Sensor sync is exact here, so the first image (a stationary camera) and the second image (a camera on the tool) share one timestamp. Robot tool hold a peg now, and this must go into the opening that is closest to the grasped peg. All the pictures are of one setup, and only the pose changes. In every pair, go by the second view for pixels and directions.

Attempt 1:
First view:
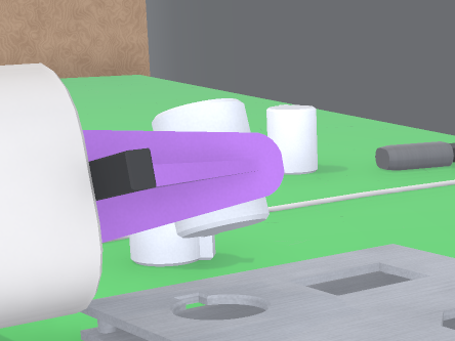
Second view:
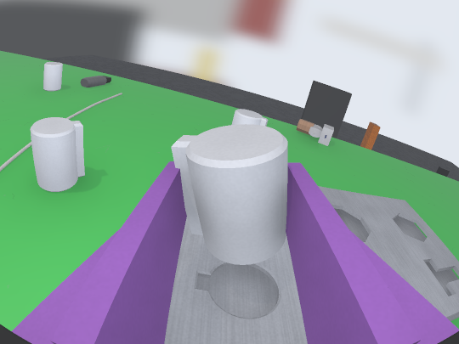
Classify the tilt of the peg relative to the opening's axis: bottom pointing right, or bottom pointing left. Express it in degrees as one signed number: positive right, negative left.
17
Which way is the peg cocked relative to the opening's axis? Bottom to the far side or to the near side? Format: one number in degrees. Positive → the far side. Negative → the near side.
7
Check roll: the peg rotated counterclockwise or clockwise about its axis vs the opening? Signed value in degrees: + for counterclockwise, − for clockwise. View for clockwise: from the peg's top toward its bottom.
-15
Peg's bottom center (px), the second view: (245,236)
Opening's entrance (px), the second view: (245,286)
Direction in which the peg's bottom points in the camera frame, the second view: [0.07, 0.92, 0.37]

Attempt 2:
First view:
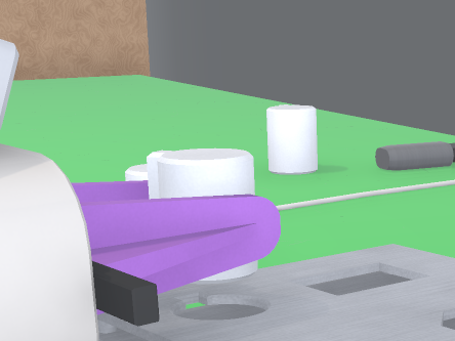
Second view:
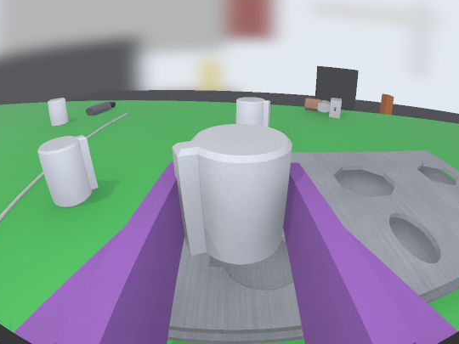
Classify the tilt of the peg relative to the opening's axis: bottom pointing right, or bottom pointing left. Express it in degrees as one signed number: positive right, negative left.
0
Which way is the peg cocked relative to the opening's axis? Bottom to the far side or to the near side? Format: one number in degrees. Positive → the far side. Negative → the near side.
0
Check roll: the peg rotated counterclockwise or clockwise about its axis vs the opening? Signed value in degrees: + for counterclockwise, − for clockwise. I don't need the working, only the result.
24
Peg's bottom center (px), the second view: (240,236)
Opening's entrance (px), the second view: (264,256)
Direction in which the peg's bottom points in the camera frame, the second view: [-0.02, 0.94, 0.34]

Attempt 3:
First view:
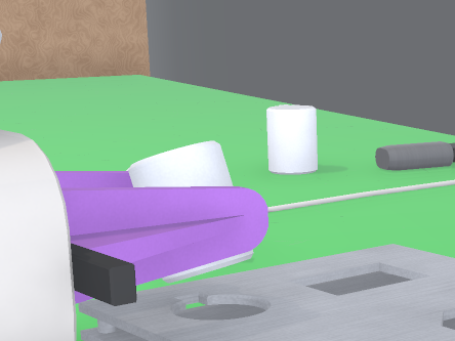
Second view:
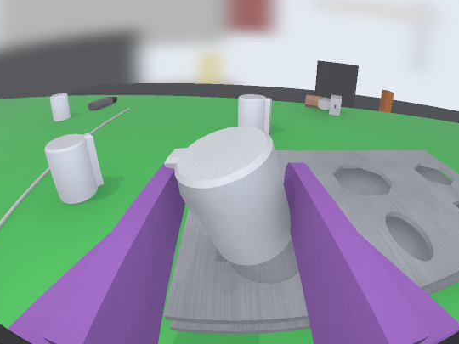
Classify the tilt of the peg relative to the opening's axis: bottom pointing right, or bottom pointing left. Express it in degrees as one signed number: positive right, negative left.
16
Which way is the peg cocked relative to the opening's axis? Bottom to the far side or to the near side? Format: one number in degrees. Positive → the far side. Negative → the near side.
9
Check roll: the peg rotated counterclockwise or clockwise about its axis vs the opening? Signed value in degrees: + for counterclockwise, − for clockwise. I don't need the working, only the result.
-20
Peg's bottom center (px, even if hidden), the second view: (254,233)
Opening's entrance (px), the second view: (267,252)
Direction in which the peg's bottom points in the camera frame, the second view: [0.27, 0.85, 0.46]

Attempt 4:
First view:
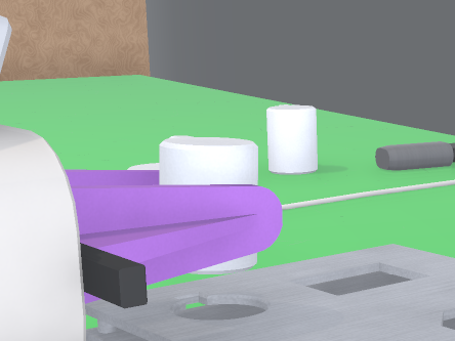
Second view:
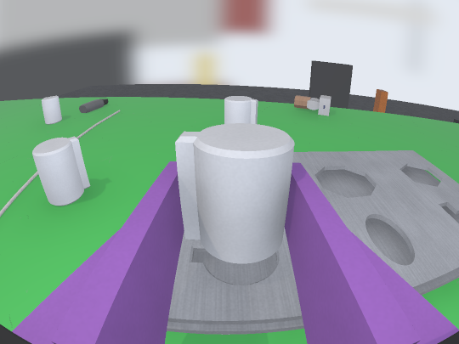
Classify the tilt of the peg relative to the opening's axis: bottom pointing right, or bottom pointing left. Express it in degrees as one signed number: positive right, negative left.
0
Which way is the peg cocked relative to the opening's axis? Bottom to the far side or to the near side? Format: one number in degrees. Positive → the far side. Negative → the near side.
-3
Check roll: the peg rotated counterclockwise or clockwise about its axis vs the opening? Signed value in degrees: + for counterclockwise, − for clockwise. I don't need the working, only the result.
-1
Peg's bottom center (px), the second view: (241,236)
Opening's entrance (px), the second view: (240,254)
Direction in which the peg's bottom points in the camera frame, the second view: [-0.03, 0.95, 0.31]

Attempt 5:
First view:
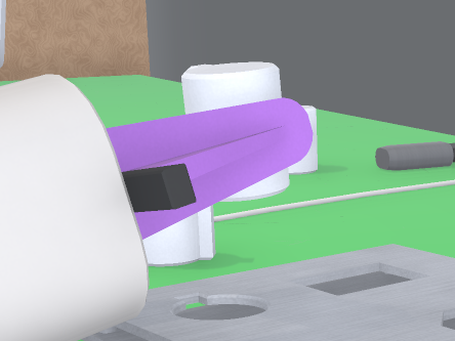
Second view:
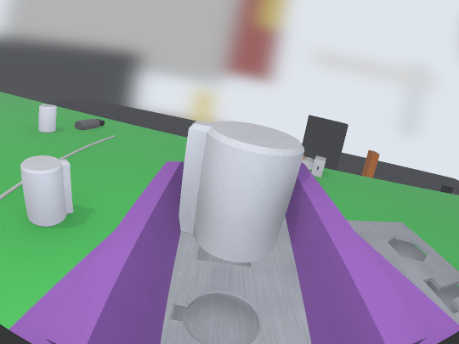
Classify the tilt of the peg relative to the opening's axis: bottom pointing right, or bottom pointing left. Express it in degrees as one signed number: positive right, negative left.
-1
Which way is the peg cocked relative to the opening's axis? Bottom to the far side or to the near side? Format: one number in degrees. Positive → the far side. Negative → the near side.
4
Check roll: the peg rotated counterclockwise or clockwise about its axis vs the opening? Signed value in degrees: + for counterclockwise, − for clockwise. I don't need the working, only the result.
0
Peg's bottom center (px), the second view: (234,236)
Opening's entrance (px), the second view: (222,317)
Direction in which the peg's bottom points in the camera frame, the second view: [-0.20, 0.95, 0.26]

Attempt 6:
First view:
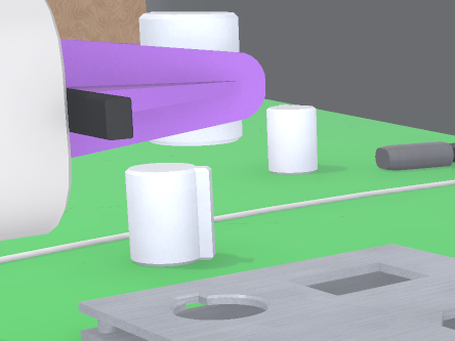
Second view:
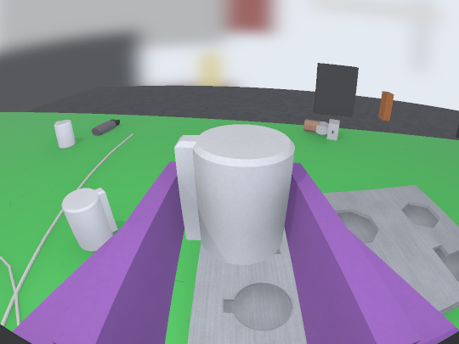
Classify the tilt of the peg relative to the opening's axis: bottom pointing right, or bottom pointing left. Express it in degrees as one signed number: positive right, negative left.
-1
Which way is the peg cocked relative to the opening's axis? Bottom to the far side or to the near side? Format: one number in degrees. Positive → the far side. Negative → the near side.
0
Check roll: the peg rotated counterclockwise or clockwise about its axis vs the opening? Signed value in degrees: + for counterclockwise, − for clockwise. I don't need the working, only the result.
0
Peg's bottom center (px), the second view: (241,236)
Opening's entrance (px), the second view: (262,304)
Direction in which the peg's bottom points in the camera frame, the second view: [-0.03, 0.93, 0.37]
